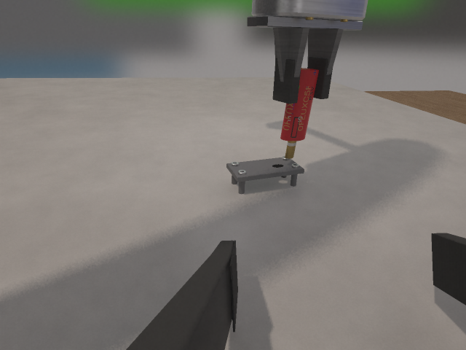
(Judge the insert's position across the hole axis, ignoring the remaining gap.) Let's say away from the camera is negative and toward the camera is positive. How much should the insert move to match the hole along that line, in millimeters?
+4 mm
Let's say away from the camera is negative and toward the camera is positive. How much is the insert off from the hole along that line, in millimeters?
-4 mm
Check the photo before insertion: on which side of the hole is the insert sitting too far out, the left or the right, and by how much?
The right, 9 mm
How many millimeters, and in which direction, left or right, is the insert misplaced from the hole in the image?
9 mm, right
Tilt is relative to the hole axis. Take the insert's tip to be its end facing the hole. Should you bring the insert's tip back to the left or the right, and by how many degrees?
The right, 4°
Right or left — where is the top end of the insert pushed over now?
It is pushed over to the right.
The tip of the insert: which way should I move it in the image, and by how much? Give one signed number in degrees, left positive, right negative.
-4°
